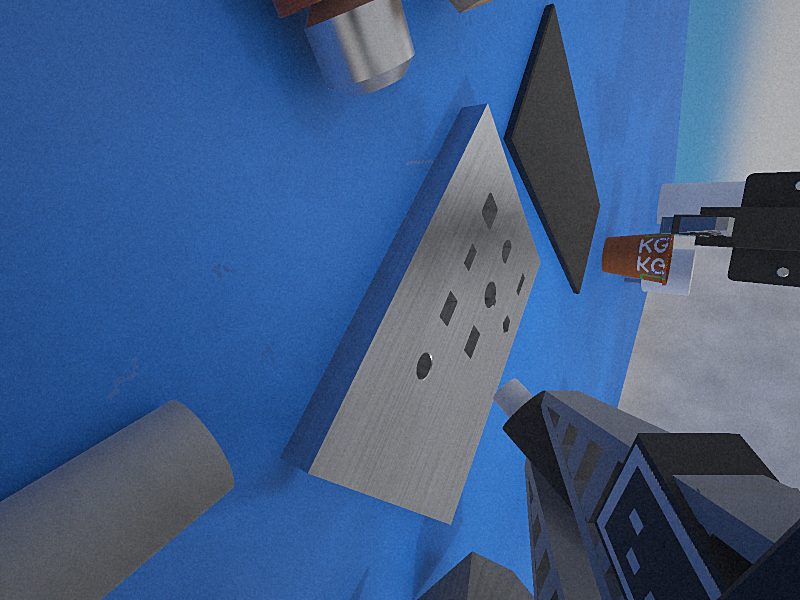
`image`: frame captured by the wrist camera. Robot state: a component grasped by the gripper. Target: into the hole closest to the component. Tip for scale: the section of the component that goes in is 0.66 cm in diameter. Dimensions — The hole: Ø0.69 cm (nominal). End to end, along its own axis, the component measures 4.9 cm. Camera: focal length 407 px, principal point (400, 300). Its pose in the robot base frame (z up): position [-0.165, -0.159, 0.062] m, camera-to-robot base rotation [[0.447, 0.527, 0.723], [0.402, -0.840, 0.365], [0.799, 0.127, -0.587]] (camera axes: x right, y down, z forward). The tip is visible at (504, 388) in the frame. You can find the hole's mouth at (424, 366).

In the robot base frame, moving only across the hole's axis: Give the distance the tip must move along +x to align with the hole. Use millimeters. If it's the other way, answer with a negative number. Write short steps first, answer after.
Move toward the bottom of the picture ≈ -0.2 mm, along [0.29, -0.96, 0.00]
Move to the far side ≈ 5.9 mm, along [0.96, 0.29, 0.00]
x: -0.2 × 0.29 + 5.9 × 0.96 = 5.6 mm
=> +5.6
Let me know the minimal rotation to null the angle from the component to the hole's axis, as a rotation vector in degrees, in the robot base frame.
[-30, -15, 0]
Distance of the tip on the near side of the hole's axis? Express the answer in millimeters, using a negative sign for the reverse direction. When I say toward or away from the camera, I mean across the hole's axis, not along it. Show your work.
Tip at (504, 388), hole at (424, 366)
Gap along the axis ≈ 23.6 mm
Pushed straight in, it lands at (412, 363)
Its miss has a component of 12.5 px to the near side
Scale that way ≈ 2.11 px/mm
Offset = 12.5 / 2.11 = 5.9 mm
=> +5.9
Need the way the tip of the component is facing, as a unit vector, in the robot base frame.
[-0.24, 0.50, -0.83]
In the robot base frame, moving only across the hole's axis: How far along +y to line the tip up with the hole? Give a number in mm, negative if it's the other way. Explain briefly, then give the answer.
Move toward the bottom of the picture ≈ -0.2 mm, along [0.29, -0.96, 0.00]
Move to the far side ≈ 5.9 mm, along [0.96, 0.29, 0.00]
y: -0.2 × -0.96 + 5.9 × 0.29 = 1.9 mm
=> +1.9
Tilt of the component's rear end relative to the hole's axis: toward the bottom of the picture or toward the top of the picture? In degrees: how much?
33° down
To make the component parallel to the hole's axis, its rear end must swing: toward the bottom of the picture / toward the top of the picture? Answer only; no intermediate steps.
up
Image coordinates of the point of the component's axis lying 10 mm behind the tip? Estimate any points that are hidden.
(539, 427)
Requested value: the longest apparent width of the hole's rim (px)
27
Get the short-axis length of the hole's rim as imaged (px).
14
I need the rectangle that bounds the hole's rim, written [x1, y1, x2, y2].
[416, 352, 431, 379]
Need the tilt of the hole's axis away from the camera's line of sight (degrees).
59
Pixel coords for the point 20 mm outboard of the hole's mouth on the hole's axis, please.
(498, 386)
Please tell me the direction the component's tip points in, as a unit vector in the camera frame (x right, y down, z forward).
[-0.57, -0.65, 0.50]
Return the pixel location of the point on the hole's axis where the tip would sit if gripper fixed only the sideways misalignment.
(513, 390)
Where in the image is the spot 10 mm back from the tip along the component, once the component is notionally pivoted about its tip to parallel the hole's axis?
(553, 401)
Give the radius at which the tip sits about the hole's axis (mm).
5.9
